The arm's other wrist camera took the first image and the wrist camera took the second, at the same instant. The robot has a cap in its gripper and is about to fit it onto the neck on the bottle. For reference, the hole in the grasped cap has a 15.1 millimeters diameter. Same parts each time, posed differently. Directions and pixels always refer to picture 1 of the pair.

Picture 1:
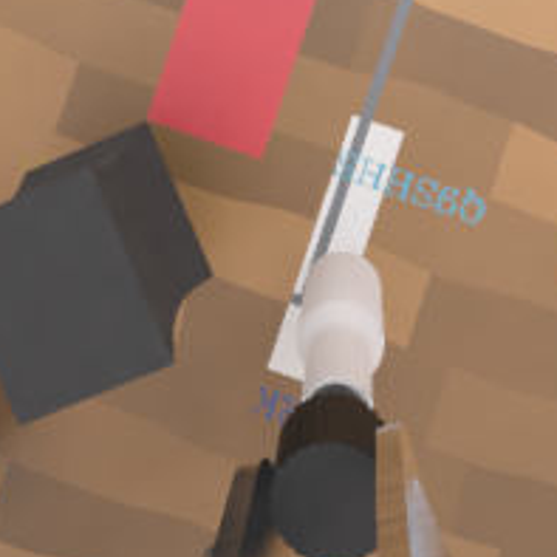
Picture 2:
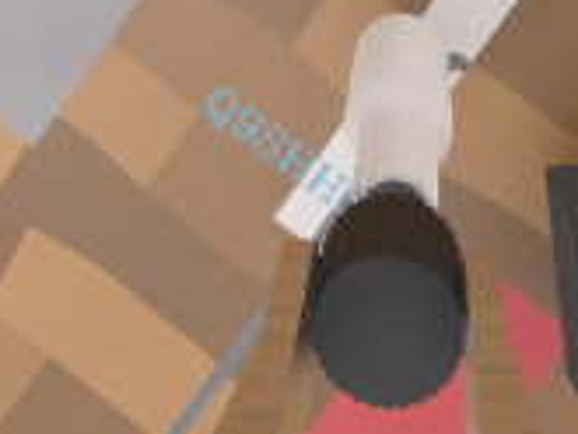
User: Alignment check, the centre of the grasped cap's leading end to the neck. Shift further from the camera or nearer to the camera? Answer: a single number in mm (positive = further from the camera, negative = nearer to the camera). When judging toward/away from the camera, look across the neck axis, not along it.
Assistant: 0.0
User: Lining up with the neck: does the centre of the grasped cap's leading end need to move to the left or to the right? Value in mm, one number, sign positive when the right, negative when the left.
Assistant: 0.0
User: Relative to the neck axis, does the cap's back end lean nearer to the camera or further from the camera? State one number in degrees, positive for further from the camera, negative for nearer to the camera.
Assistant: 0
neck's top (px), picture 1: x=336, y=413
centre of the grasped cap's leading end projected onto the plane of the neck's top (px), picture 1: x=336, y=413

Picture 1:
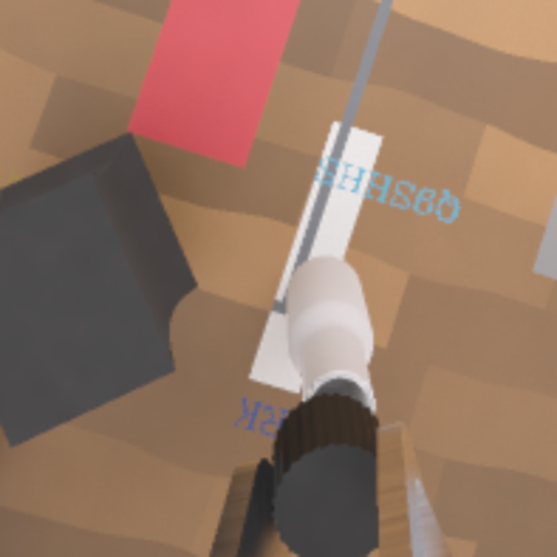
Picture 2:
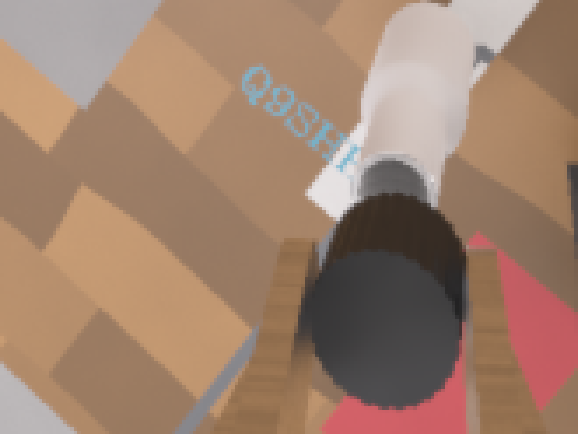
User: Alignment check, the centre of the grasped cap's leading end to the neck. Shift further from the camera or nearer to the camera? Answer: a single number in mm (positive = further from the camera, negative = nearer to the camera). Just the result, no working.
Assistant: 0.9
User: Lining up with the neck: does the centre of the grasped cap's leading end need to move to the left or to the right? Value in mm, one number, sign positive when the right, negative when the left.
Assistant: 2.7
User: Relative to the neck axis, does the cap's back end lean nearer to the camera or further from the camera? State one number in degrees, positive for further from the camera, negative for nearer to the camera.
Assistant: 3
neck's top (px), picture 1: x=339, y=407
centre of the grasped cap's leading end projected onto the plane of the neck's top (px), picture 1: x=324, y=405

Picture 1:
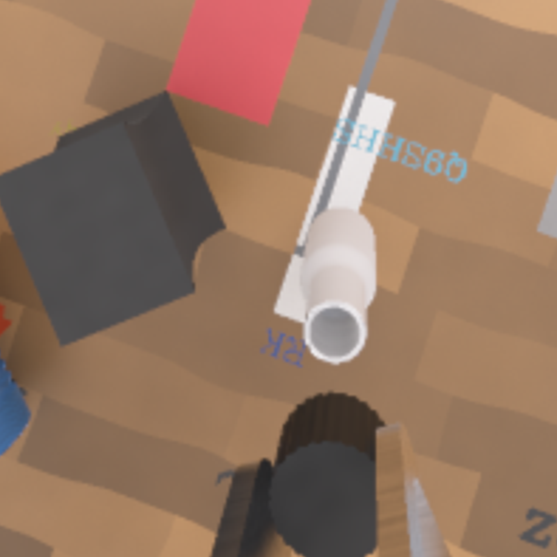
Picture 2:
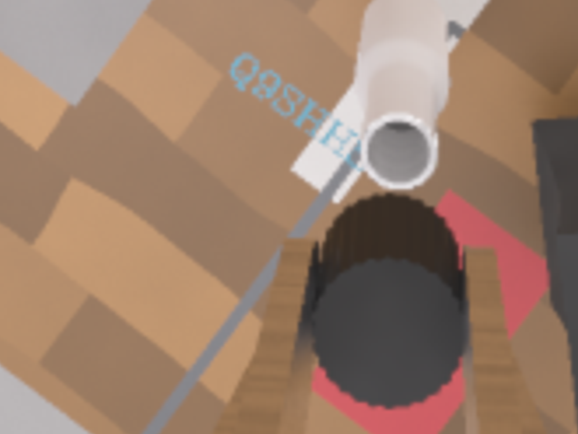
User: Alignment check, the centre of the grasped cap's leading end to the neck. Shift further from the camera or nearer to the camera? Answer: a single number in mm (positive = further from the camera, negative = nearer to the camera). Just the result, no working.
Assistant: -3.0
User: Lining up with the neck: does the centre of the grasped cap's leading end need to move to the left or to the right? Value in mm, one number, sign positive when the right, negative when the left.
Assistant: -1.4
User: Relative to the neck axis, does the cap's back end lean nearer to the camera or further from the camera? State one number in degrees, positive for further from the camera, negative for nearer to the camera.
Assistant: -1
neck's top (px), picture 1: x=334, y=332
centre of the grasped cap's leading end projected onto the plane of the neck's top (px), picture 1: x=340, y=346
